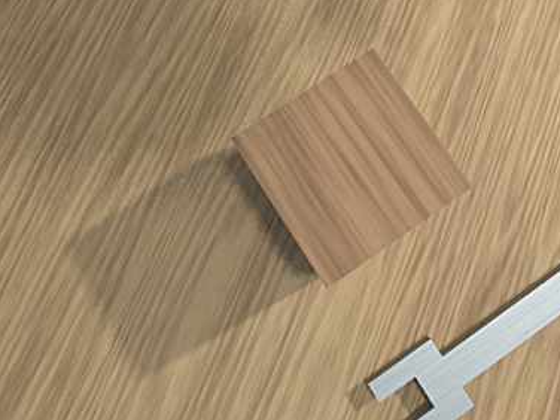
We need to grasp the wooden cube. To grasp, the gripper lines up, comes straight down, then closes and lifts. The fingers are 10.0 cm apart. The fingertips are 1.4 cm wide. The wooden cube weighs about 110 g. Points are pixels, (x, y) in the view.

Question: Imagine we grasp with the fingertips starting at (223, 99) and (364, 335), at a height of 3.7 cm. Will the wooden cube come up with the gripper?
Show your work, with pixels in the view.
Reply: Way in: clear.
The fingers overlap it by 2.1 cm from their tips.
Width at the pads: 5.7 cm
Once gripped, the pads press on it head-on.
Weight: about 110 g
Center of mass: (348, 173), 2.7 cm horizontally from the middle of where it's gripped
The pads can hold that.
Answer: Yes.
